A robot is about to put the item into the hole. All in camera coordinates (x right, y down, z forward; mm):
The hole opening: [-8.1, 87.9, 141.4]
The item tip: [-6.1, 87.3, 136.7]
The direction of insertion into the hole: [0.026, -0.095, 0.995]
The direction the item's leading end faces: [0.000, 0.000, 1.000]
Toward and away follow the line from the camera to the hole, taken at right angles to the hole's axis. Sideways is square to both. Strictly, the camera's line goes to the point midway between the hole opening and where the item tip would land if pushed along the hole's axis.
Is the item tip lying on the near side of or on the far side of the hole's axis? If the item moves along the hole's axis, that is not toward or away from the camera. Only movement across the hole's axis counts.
near side
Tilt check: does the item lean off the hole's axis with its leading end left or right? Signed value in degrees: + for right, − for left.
-1
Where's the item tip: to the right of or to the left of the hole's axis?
right
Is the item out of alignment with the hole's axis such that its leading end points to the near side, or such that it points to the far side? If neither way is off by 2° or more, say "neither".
far side
